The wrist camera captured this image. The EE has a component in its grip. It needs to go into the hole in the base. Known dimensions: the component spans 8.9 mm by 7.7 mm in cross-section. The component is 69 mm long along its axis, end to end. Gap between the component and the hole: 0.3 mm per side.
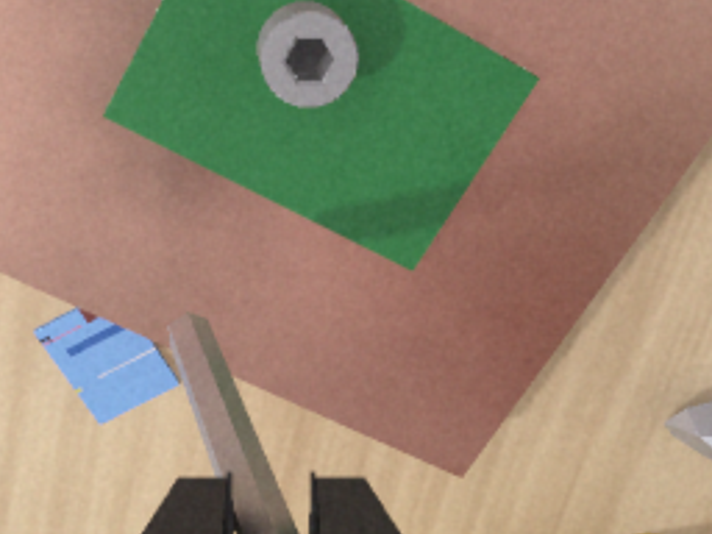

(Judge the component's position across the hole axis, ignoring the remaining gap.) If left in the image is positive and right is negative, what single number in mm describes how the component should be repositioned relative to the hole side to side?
-32.4 mm
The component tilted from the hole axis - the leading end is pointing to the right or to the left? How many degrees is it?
10° left
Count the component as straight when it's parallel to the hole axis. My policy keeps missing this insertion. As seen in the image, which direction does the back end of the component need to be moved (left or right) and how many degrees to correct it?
Left, 10 degrees
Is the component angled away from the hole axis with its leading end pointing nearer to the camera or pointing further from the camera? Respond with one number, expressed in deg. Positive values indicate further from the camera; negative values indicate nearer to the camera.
-5
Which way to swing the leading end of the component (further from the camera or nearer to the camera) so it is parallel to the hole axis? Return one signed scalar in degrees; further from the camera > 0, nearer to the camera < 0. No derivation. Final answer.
+5
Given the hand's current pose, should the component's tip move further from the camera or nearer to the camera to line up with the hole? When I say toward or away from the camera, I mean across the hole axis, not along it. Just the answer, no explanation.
nearer
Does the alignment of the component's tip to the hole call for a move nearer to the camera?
yes
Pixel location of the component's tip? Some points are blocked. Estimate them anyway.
[188, 330]
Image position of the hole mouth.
[310, 60]
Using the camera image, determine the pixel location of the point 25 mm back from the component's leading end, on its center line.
[216, 403]
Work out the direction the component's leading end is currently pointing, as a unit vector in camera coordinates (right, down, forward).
[-0.27, -0.41, 0.87]
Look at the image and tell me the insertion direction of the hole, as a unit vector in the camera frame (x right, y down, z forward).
[-0.08, -0.37, 0.93]
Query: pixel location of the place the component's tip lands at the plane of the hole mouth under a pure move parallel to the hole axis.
[187, 288]
